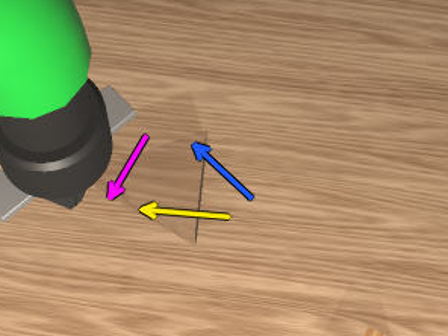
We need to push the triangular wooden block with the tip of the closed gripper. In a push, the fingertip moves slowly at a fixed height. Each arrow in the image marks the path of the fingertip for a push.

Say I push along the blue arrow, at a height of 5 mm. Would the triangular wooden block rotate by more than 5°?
Yes
